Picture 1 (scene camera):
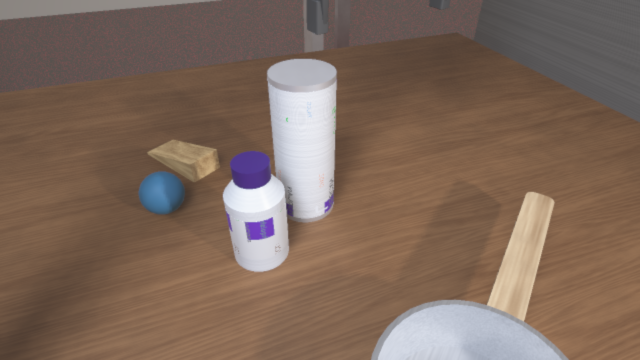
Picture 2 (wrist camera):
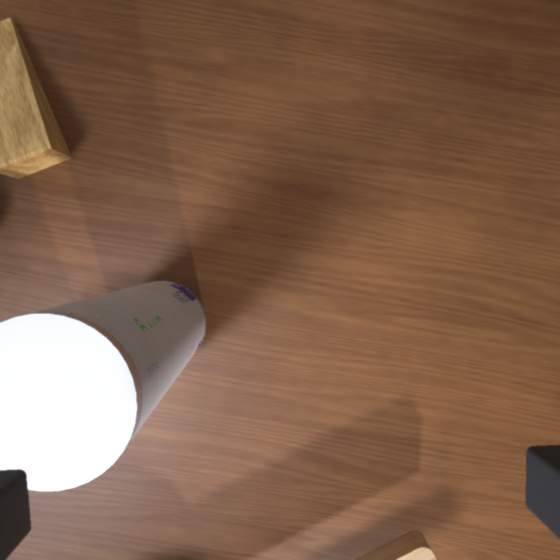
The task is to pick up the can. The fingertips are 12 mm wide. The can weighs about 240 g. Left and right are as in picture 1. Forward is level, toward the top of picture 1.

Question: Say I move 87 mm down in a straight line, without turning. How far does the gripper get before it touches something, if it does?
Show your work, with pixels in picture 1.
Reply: Path of the gripper's tip: [383, 18] to [373, 118]
Height above the table: 165 mm to 78 mm
After 33 mm, a finger hits the can at [326, 76].
Answer: About 33 mm
